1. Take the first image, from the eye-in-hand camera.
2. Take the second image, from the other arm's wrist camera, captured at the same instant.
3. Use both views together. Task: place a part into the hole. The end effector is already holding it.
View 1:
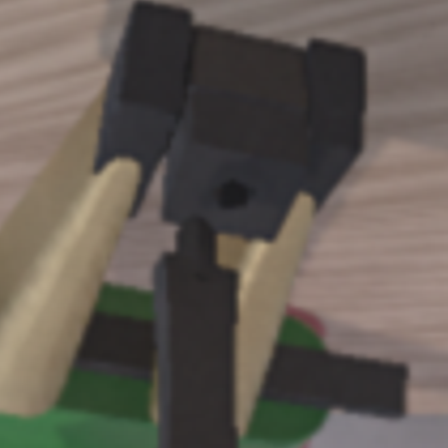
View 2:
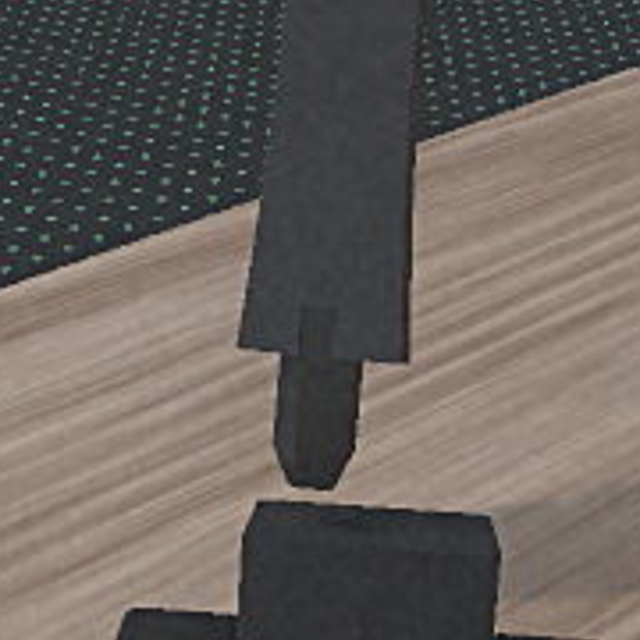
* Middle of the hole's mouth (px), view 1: (233, 195)
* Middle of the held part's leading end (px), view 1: (195, 222)
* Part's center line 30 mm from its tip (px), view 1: (197, 419)
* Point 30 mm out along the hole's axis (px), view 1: (230, 396)
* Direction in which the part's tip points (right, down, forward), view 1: [-0.02, -0.75, 0.66]
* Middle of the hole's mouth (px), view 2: (372, 525)
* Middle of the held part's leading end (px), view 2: (312, 487)
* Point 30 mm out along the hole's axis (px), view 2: (408, 41)
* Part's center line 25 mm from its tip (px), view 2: (349, 75)
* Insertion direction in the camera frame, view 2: [-0.06, 0.97, 0.23]
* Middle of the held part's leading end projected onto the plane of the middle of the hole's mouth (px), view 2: (309, 530)
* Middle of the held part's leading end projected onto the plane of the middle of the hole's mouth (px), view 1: (196, 206)
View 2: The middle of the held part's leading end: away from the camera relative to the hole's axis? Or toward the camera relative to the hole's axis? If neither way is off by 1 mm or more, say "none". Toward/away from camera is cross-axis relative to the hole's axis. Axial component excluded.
Toward
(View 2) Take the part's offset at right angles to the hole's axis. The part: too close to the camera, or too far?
Too close
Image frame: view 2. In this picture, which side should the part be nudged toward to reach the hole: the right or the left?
It should be nudged toward the right.
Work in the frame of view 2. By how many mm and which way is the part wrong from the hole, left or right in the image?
4 mm left
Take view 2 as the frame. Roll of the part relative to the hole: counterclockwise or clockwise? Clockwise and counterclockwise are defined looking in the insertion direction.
Clockwise
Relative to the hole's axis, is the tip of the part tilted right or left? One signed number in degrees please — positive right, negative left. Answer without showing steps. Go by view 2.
-1.4
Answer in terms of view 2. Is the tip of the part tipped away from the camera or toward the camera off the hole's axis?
Toward
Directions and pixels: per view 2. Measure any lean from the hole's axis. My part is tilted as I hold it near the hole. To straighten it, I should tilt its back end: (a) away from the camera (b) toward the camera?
b
